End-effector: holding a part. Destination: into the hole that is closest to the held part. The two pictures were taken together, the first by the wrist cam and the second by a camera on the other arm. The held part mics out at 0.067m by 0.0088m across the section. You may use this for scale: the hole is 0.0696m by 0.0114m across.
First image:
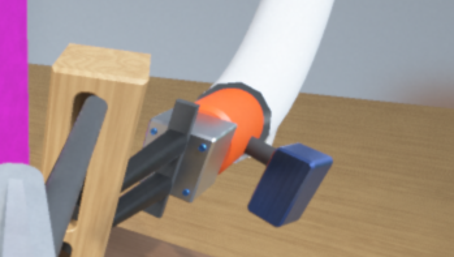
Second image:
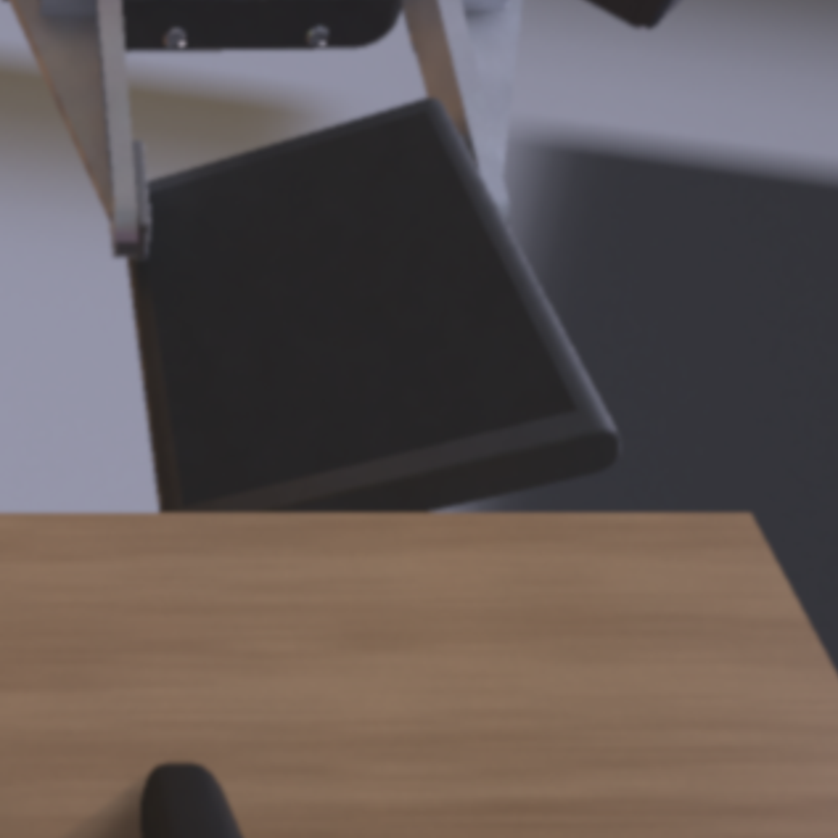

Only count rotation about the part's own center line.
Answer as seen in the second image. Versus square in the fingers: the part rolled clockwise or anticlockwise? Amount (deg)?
anticlockwise, 18°
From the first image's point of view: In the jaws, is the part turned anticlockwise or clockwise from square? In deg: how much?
clockwise, 18°
